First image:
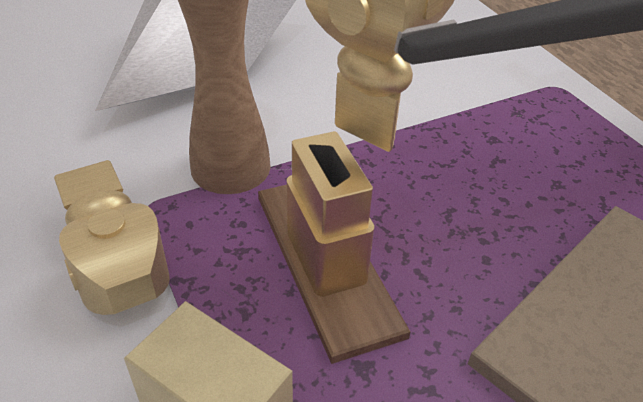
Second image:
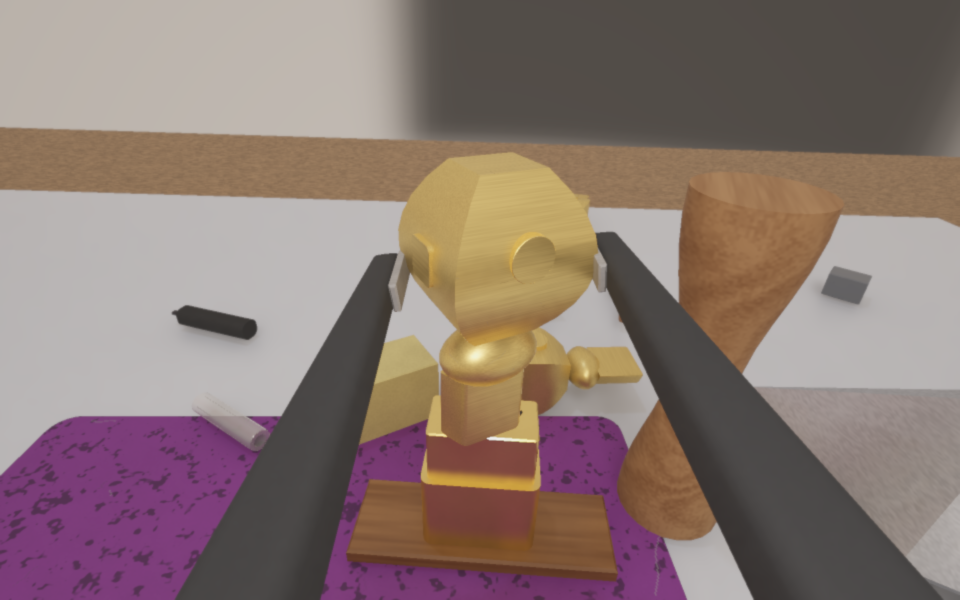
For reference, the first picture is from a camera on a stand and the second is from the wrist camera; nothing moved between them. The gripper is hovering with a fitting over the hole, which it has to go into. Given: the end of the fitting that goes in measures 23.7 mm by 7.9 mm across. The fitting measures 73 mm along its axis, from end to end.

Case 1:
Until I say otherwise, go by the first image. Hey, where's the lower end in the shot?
x=367, y=133
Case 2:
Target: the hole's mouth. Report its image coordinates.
x=330, y=162
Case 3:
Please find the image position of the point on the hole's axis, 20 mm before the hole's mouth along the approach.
x=332, y=115
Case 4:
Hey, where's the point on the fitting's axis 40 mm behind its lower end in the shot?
x=378, y=26
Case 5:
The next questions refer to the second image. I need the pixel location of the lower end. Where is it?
x=485, y=428
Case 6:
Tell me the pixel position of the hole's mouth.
x=483, y=416
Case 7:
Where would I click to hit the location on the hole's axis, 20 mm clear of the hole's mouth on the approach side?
x=486, y=364
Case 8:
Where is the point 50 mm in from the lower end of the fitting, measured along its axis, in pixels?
x=493, y=263
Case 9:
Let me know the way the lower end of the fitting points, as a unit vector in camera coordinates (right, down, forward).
[-0.03, 0.87, 0.49]
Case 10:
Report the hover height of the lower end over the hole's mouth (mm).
8.5 mm
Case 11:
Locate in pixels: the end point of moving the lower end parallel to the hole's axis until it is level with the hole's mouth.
x=484, y=450
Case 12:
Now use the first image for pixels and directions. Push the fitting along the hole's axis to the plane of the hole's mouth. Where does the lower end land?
x=365, y=153
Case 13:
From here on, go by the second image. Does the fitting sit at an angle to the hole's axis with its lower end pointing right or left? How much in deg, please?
0°
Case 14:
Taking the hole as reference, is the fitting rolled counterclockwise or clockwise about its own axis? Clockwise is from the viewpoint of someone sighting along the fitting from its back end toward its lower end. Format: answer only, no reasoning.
counterclockwise
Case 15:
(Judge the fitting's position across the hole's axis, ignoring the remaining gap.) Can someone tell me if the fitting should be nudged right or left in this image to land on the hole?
It should be nudged left.
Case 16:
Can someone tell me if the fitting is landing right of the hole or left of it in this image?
It's landing right of it.
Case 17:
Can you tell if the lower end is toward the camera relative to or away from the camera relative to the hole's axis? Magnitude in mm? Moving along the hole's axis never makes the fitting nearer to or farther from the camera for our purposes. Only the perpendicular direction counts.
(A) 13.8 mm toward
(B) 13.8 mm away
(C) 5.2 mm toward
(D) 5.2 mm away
A
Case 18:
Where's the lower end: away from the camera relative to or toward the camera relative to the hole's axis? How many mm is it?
toward, 13.8 mm
